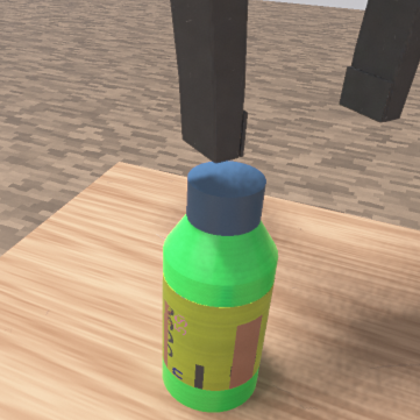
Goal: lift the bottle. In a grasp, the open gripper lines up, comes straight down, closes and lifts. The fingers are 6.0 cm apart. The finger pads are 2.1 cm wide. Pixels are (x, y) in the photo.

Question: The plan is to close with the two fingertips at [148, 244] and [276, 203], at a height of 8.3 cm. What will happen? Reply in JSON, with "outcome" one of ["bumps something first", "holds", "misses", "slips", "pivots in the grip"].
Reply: {"outcome": "holds"}
